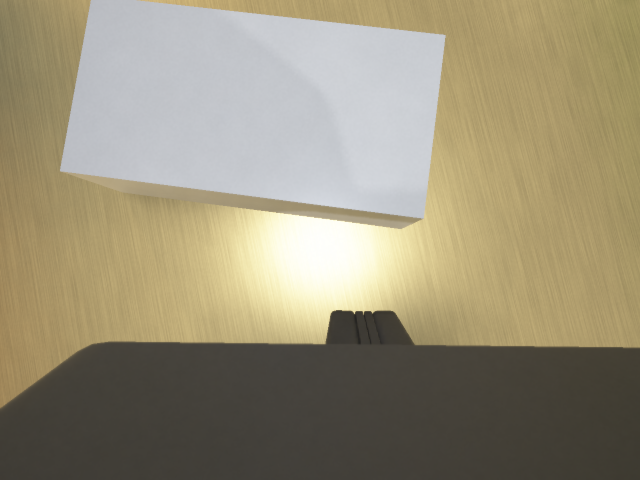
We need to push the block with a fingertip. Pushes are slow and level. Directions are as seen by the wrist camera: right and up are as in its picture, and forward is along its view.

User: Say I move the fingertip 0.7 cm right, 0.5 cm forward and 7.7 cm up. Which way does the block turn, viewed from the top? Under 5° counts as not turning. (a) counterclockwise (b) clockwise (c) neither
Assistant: a
